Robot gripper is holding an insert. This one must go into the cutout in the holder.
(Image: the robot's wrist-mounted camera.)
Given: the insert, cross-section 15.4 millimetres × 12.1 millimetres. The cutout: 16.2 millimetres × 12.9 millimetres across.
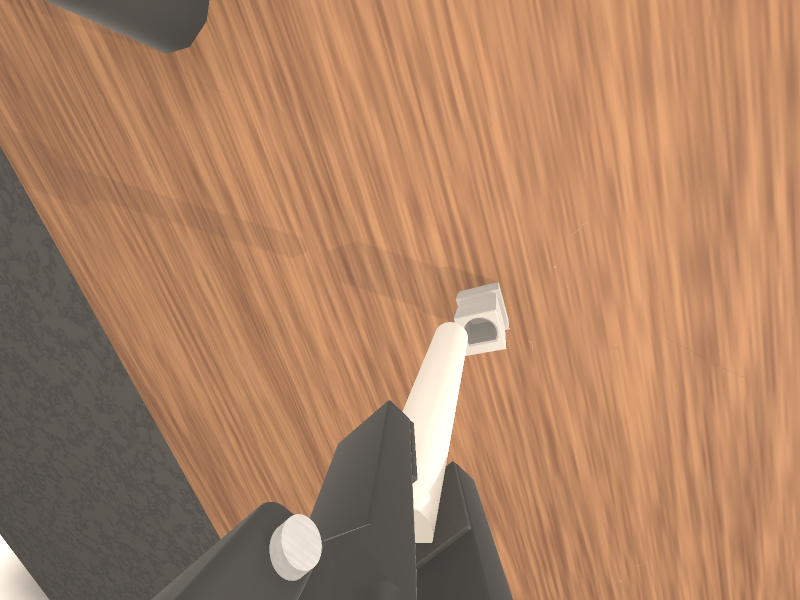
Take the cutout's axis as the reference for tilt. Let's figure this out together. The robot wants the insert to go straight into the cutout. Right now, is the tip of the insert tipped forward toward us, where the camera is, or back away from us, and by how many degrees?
Forward toward us, 2 degrees.
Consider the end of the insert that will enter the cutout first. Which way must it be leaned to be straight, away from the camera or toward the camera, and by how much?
Away from the camera, 2°
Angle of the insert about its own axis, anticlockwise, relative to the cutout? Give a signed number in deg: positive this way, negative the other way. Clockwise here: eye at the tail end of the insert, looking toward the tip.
1
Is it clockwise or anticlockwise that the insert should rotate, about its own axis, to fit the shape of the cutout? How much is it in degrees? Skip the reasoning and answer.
1 degree clockwise
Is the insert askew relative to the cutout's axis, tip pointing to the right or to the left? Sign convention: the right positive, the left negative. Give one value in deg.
-1
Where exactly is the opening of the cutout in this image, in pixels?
(479, 334)
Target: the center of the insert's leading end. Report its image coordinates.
(451, 337)
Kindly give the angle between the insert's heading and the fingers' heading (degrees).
17
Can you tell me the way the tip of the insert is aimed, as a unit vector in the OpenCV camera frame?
[0.25, -0.33, 0.91]
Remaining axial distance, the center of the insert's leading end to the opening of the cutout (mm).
10.8 mm
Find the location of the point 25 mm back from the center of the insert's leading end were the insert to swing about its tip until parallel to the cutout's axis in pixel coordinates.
(442, 363)
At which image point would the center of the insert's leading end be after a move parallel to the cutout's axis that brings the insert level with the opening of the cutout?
(454, 328)
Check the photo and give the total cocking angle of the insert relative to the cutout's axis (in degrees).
2
